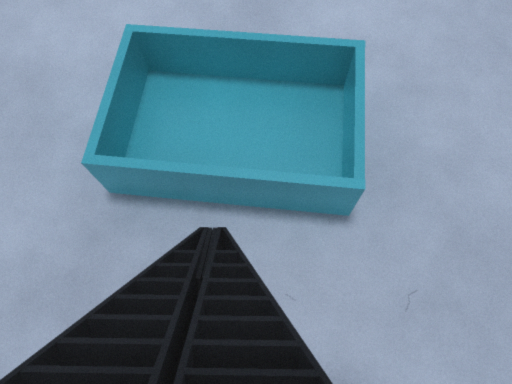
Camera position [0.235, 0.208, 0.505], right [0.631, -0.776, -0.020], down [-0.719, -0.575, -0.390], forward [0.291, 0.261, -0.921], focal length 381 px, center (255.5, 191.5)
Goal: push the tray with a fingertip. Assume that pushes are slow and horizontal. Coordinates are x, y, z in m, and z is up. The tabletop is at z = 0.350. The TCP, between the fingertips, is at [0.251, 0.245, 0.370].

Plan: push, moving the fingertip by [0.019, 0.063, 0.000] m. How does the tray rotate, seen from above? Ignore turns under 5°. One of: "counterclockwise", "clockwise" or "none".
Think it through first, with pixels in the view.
The push goes from [214, 246] to [132, 120].
In the view, it goes mostly up.
The center of mass is at [235, 123]. Projected to the push's height, it's at [234, 109].
The push's line passes left of the center of mass.
Pushing up, left of the center of mass, turns it clockwise.
Answer: clockwise
